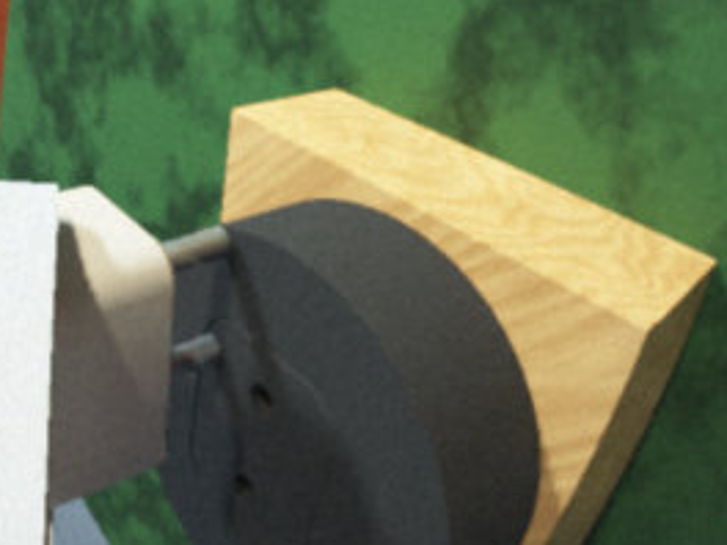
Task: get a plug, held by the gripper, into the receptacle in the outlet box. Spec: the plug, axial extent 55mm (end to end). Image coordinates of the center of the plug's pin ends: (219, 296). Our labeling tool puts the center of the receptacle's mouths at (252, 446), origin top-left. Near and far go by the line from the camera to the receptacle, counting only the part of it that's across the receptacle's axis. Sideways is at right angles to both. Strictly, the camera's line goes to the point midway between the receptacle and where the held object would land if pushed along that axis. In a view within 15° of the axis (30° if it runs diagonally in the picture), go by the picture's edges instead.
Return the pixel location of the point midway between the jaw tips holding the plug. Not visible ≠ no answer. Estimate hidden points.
(20, 341)
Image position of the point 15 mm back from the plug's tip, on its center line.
(129, 329)
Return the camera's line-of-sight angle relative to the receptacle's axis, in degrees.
60
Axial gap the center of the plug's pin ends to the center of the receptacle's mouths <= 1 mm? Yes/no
yes
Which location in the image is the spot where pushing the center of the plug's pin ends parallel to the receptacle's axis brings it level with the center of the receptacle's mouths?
(222, 295)
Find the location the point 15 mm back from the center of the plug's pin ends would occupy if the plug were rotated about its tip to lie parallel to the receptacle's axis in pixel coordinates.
(129, 325)
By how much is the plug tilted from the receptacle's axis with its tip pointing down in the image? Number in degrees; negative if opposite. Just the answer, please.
-2
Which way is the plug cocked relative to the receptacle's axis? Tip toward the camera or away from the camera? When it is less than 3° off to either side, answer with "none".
none
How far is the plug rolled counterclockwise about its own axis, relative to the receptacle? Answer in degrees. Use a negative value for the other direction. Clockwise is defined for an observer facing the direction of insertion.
0
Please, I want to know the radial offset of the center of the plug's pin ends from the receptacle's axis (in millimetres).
24.1
